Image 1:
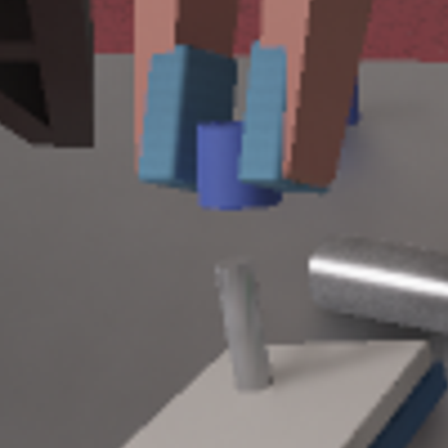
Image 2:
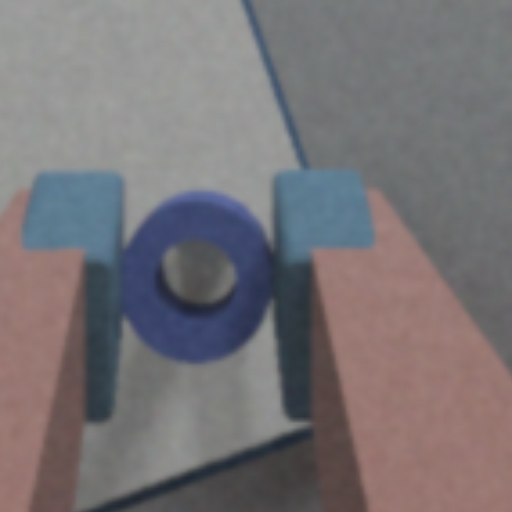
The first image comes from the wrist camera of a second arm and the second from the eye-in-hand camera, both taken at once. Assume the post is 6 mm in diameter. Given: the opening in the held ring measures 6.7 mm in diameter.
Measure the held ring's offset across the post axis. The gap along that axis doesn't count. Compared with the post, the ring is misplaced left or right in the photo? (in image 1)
Right

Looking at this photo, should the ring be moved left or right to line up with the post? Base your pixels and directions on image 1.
It should be moved left.

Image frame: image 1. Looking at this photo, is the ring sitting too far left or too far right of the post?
It's sitting too far right.

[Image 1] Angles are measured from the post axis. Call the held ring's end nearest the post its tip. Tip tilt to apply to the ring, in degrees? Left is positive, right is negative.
-8°

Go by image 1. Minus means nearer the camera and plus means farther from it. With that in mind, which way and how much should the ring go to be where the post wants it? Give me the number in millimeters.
-2.4 mm

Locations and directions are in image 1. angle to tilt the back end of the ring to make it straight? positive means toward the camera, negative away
+6°

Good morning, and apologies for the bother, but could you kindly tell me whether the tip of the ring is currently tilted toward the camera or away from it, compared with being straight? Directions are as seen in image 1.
Toward
